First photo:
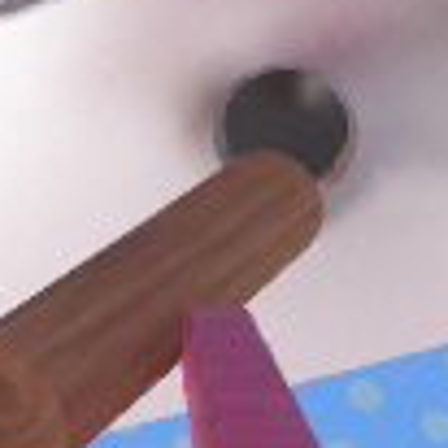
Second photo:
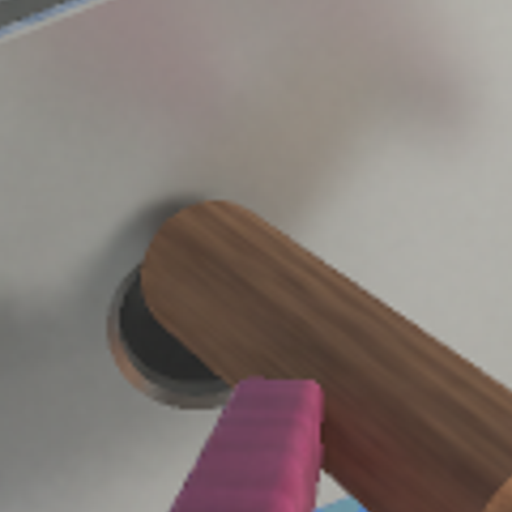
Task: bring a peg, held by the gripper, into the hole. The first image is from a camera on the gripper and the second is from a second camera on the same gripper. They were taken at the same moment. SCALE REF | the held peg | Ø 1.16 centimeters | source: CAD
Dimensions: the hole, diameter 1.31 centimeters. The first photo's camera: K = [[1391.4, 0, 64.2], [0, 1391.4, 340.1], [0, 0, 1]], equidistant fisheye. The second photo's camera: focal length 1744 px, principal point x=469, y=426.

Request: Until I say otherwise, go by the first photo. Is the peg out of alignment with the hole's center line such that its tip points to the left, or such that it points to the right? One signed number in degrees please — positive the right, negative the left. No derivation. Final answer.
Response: 20.1
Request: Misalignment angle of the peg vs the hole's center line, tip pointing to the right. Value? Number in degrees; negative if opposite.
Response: 20.1
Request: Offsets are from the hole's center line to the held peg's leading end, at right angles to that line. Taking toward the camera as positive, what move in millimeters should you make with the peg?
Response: 6.5 mm
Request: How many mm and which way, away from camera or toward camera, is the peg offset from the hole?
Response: 6.5 mm away from the camera.
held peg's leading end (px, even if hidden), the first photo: x=274, y=201
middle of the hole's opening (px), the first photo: x=285, y=133
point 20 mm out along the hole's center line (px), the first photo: x=279, y=198
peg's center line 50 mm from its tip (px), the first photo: x=13, y=404
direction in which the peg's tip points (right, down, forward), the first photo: [0.50, -0.38, 0.78]
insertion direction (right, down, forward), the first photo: [0.17, -0.42, 0.89]
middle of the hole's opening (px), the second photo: x=198, y=328
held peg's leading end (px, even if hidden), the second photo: x=204, y=266
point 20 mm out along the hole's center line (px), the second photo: x=207, y=430
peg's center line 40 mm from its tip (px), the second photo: x=448, y=458
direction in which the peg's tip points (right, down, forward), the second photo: [-0.50, -0.37, 0.78]
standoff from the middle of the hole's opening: 2.7 mm
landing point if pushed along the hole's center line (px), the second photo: x=203, y=254
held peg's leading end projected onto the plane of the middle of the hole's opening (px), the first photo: x=275, y=193
